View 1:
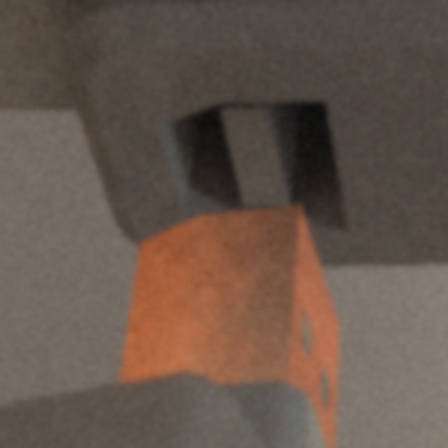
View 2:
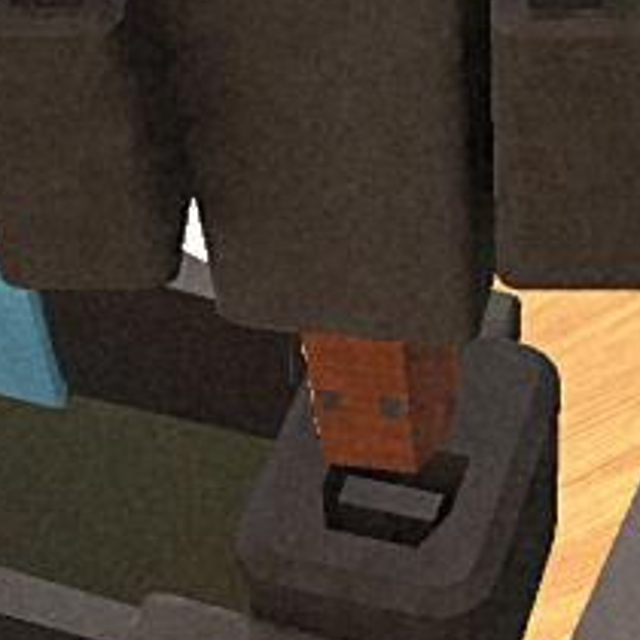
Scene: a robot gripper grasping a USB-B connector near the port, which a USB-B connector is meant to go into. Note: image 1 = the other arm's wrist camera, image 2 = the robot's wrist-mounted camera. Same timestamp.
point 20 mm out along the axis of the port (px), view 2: (365, 262)

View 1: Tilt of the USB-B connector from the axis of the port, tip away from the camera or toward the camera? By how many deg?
2° away

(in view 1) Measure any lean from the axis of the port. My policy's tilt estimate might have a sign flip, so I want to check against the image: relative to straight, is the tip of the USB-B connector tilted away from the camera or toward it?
The tip is tilted away from the camera.
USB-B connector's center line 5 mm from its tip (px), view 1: (232, 359)
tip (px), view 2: (383, 426)

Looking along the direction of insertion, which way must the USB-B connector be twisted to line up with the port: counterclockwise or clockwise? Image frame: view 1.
clockwise
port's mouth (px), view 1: (254, 170)
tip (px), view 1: (240, 273)
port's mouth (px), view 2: (389, 490)
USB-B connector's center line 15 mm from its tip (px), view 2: (360, 235)
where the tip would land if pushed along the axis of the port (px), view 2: (390, 489)
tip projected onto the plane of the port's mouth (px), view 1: (255, 171)

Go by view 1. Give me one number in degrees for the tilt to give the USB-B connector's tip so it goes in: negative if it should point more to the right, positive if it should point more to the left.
-2°
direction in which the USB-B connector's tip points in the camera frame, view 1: [-0.04, -0.78, 0.62]

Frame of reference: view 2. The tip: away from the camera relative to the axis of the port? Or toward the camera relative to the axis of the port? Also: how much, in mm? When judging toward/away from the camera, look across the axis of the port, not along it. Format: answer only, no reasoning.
0 mm

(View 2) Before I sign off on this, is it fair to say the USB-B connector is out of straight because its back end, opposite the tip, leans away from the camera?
Yes

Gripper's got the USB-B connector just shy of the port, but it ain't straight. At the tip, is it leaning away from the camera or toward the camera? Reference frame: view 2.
Toward
